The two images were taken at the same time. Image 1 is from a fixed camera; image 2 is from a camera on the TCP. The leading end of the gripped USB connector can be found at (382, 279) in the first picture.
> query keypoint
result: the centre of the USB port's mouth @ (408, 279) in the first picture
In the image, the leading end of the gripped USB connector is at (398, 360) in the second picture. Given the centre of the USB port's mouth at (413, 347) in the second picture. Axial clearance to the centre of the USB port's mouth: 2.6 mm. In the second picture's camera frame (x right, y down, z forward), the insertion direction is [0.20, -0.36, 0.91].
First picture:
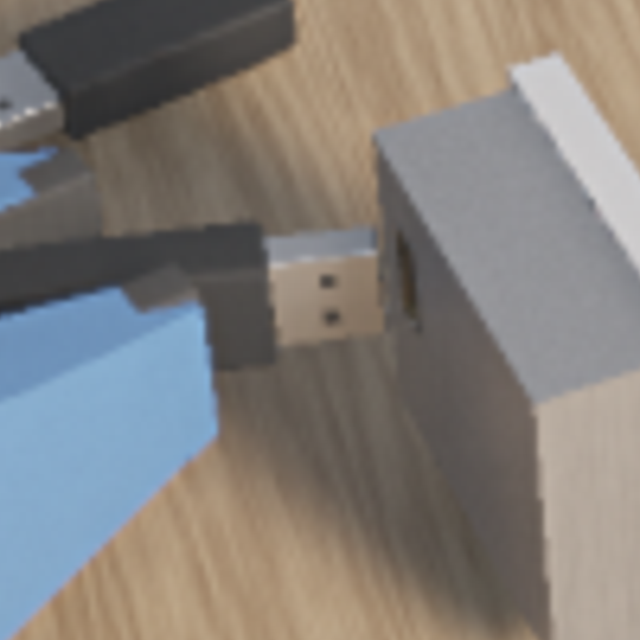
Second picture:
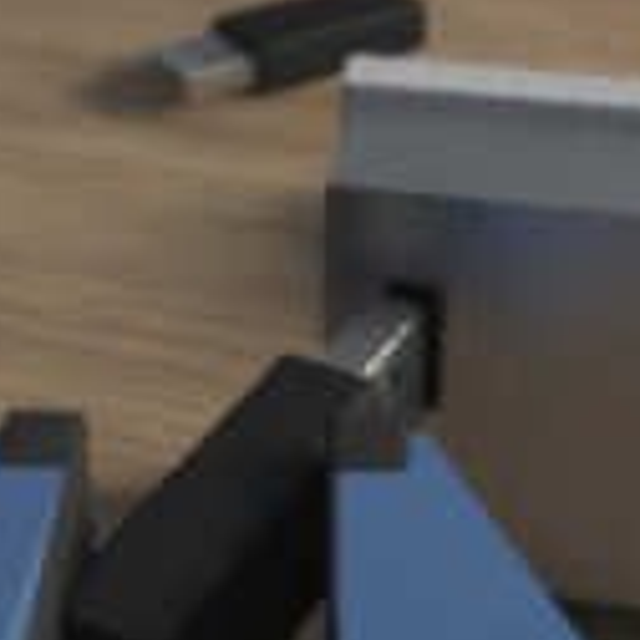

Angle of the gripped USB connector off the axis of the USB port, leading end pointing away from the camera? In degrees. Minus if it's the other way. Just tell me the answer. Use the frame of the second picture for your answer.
-4

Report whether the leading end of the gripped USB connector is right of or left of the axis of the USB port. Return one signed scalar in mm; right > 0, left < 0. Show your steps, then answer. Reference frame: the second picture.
Leading end at (398, 360), USB port at (413, 347)
Gap along the axis ≈ 2.6 mm
Pushed straight in, it lands at (402, 342)
Its miss has a component of 11.7 px left
Scale that way ≈ 11.71 px/mm
Offset = 11.7 / 11.71 = 1.0 mm
So: -1.0

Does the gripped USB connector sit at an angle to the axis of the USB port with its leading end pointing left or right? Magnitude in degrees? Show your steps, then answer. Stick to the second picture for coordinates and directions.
Leading end at (398, 360)
30 mm back along its center line: (213, 579)
If it were straight, that would be at (335, 607)
The difference has a component of 125.7 px left
At about 14.33 px/mm, that's 125.7 / 14.33 = 8.8 mm
Its rear end leans asin(8.8 / 30) = 17° that way, so its leading end points right
So: right, 17°

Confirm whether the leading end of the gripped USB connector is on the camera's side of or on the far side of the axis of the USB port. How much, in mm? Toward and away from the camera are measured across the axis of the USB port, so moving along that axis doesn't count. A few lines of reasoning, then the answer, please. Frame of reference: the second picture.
The second picture: leading end at (398, 360), USB port at (413, 347)
The first picture: leading end at (382, 279), USB port at (408, 279)
Let g be the gap along the axis, d the offset away from the second picture's camera, and s the offset to the right in the second picture
s ≈ -1.0 mm
In the second picture it looks 1.4 mm out along the axis: 0.57 g + 0.82 d = 1.4
In the first picture it looks 2.7 mm out along the axis: 0.98 g + 0.17 d - 0.13 s = 2.7
Solving: g = 2.6 mm, d = -0.1 mm
So: camera's side, 0.1 mm
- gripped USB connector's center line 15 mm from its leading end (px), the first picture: (242, 295)
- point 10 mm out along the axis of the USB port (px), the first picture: (320, 307)
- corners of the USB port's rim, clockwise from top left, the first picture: (395, 223), (411, 250), (420, 336), (404, 308)
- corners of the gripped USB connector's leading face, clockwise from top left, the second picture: (375, 292), (424, 307), (420, 426), (373, 411)
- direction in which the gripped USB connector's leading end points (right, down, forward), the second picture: [0.49, -0.33, 0.81]
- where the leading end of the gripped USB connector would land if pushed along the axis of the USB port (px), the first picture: (404, 272)

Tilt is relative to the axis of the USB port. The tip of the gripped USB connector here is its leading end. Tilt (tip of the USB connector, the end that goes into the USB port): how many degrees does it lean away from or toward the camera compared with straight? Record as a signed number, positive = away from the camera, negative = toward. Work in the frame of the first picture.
-13°

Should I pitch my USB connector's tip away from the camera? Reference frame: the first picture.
Yes.
